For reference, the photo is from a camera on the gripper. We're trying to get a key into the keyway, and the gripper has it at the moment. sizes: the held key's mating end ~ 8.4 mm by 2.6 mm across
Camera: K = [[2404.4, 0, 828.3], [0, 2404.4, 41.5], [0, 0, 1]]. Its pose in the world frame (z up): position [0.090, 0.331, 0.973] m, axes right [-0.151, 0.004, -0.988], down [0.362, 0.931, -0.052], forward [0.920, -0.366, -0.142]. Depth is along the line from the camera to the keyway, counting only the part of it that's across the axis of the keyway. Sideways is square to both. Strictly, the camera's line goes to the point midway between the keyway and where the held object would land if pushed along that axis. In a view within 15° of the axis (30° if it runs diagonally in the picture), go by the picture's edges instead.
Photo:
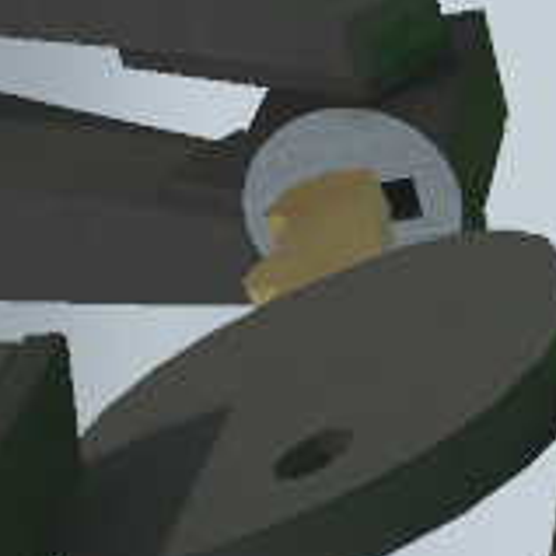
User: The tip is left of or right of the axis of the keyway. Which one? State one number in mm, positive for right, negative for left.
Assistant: -2.4
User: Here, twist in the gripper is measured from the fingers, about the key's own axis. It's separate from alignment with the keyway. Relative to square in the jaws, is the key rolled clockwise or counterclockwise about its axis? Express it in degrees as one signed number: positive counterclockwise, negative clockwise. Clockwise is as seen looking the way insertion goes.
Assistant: 21.7
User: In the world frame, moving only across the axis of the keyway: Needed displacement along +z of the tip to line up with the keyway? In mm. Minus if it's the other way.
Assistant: -1.2
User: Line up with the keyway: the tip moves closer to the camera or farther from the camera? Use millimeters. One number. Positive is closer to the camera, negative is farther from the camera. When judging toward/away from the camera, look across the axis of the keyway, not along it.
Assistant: -3.8
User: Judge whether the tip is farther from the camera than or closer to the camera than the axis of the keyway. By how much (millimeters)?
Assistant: closer, 3.8 mm
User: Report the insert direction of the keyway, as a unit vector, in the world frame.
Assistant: [0.73, -0.68, -0.09]
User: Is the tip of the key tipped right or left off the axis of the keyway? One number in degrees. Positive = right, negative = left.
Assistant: -7.9
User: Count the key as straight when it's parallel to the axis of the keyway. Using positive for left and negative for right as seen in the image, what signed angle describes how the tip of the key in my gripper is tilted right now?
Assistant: 7.9°
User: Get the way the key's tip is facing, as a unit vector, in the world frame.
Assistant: [0.81, -0.59, 0.09]
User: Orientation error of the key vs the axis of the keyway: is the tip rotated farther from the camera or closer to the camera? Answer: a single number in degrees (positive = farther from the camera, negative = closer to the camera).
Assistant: 10.0
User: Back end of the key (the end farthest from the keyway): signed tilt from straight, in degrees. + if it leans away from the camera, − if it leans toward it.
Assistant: -10.0°
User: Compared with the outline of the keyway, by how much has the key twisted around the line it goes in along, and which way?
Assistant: Anticlockwise, 11.0°.
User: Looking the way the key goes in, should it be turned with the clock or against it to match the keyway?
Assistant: With it
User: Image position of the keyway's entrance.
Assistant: [353, 207]
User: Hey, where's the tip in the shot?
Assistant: [315, 198]
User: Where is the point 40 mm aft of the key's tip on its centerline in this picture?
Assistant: [329, 470]
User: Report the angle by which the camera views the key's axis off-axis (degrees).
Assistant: 18.6°
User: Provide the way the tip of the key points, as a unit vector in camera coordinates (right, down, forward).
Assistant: [-0.22, -0.26, 0.94]
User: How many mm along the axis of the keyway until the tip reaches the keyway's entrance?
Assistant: 8.0 mm
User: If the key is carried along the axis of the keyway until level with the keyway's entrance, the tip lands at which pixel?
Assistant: [336, 146]
